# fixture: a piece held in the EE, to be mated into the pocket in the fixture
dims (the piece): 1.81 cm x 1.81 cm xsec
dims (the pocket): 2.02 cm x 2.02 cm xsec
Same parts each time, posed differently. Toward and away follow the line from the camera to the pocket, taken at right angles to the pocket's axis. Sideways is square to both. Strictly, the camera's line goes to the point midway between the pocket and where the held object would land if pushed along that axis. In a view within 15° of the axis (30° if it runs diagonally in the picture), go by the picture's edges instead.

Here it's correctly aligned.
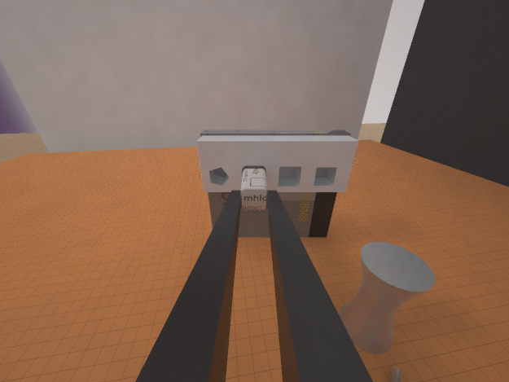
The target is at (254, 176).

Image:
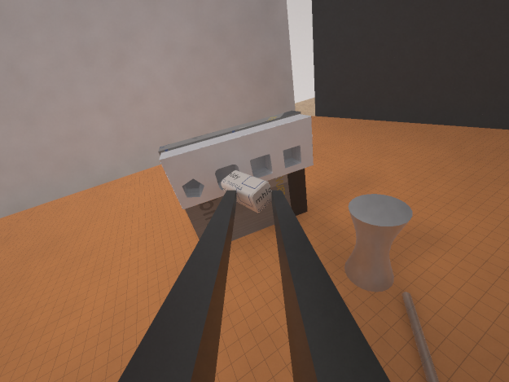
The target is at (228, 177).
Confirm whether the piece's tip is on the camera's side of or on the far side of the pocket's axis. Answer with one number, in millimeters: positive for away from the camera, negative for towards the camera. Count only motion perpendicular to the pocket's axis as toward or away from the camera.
+1.9
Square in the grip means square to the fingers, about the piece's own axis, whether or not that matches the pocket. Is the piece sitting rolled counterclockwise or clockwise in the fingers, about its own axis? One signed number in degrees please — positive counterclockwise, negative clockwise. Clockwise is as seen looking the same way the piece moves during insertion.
+23
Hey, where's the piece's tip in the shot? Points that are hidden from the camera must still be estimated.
(231, 183)
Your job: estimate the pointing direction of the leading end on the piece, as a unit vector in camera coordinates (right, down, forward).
[-0.68, -0.30, 0.67]

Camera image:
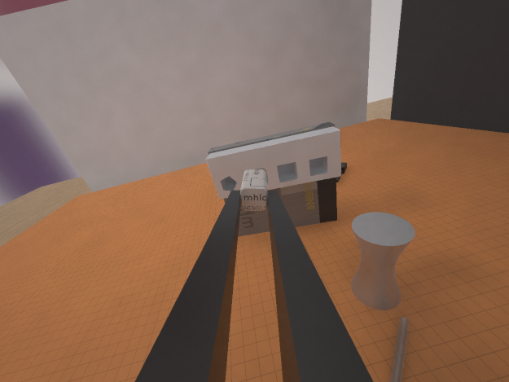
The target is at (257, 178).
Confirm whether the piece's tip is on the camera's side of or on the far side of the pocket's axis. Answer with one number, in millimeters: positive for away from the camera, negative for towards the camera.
-12.0
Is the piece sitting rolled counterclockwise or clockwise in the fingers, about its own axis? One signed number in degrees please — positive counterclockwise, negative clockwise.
0
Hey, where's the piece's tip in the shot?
(255, 179)
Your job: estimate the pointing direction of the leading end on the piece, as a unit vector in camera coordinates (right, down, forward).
[0.03, -0.46, 0.89]

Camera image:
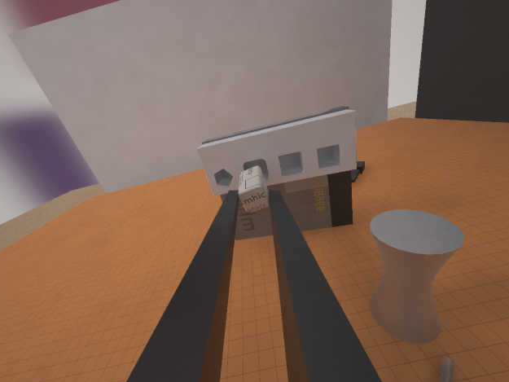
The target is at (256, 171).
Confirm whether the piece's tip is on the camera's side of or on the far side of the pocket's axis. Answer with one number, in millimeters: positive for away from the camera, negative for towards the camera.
+3.2
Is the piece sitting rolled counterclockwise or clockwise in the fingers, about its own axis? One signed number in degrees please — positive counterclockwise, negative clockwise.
+24
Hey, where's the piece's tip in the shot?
(253, 177)
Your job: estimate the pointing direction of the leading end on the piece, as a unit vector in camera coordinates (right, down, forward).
[-0.02, -0.50, 0.86]

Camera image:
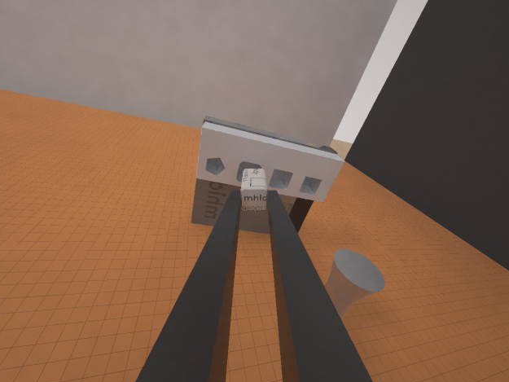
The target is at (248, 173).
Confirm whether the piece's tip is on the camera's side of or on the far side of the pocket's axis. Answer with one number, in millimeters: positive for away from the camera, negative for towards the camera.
-0.5
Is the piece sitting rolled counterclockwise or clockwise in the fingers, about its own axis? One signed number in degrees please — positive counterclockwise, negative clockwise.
0
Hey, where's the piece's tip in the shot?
(254, 178)
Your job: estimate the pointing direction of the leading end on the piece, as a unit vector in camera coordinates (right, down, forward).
[0.00, -0.49, 0.87]

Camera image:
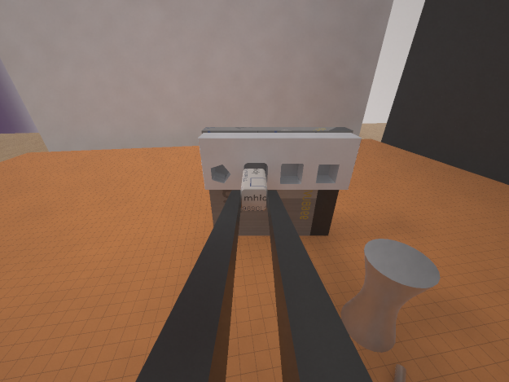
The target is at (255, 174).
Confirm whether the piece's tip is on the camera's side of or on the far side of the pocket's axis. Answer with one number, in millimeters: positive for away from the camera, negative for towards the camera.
+2.4
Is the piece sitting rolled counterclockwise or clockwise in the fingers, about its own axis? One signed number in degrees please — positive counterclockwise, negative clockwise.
0
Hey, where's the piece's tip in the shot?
(254, 178)
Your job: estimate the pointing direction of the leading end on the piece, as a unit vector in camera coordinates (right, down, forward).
[0.00, -0.49, 0.87]

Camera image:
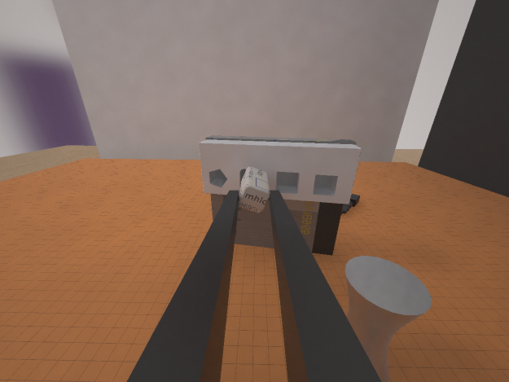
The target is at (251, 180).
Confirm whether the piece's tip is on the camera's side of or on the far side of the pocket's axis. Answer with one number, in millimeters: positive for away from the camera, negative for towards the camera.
-3.7
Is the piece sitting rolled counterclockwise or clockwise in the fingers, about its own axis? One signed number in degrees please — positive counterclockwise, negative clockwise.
-23
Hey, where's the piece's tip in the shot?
(254, 178)
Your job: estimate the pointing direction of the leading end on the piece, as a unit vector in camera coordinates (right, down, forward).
[0.00, -0.49, 0.87]

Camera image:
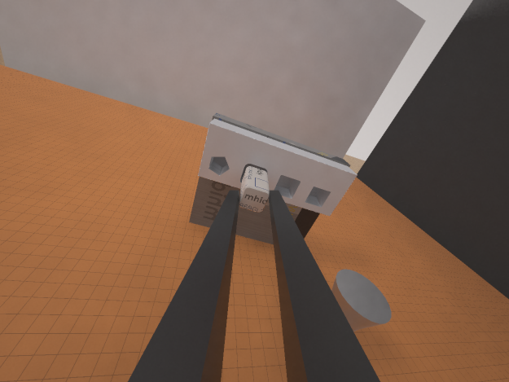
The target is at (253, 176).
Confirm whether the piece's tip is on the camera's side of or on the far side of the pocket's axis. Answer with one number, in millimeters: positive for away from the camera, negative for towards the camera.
+0.1
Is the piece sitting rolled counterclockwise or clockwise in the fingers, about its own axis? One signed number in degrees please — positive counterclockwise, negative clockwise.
-19
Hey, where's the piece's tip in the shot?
(254, 177)
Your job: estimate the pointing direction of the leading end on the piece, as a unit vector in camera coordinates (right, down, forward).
[0.01, -0.50, 0.86]
